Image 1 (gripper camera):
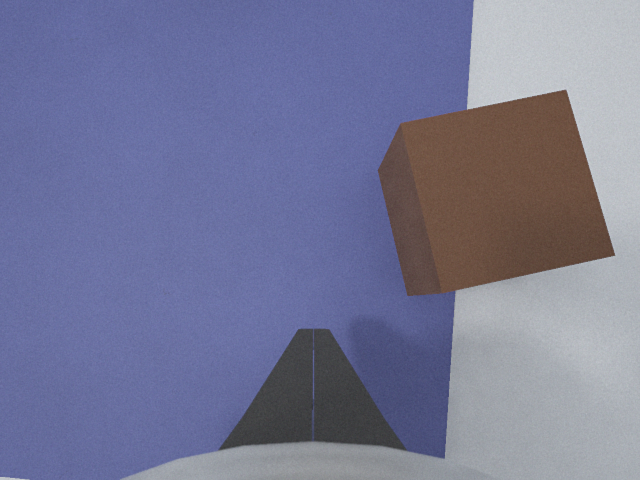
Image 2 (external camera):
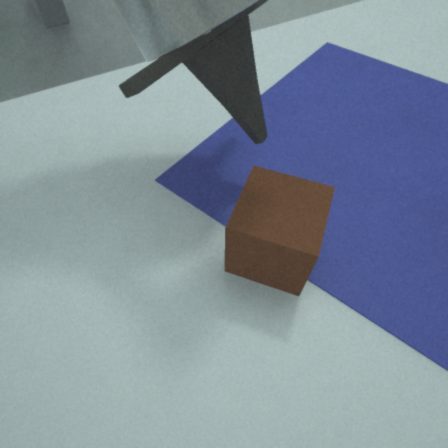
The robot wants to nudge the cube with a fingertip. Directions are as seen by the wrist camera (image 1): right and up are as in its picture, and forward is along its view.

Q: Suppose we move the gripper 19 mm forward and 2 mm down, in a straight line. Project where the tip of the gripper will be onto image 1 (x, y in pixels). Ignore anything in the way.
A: [313, 330]

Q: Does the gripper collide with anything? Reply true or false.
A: false

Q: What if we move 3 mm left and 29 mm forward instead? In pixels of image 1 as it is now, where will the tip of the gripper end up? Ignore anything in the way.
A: [306, 316]

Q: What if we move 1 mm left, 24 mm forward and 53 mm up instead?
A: [312, 144]

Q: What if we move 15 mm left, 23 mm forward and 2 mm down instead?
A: [263, 327]
